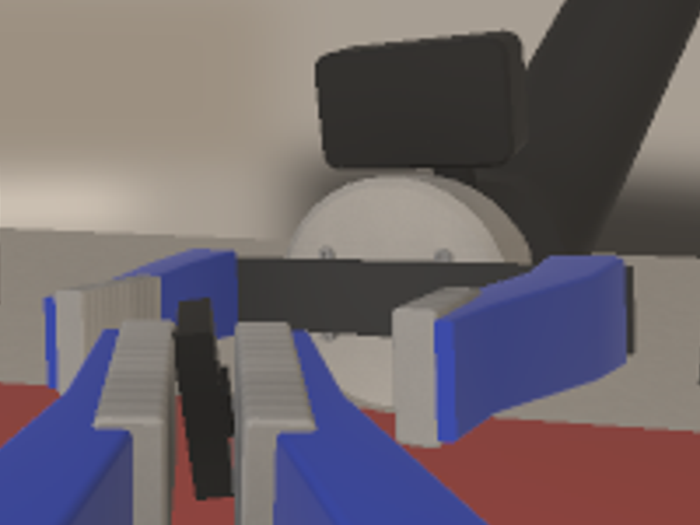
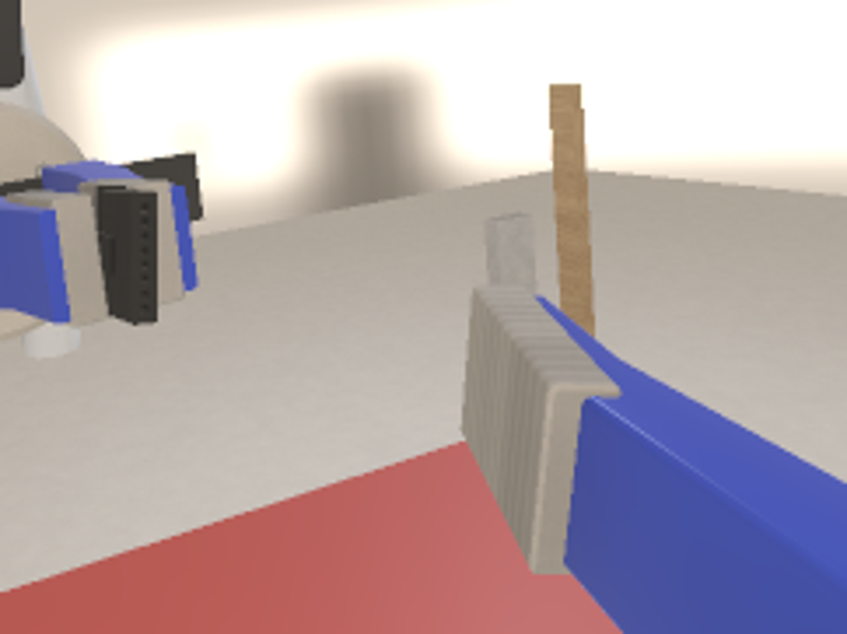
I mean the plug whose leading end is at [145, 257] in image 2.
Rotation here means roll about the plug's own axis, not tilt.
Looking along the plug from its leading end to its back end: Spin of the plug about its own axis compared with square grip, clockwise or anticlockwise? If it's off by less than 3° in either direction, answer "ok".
Clockwise
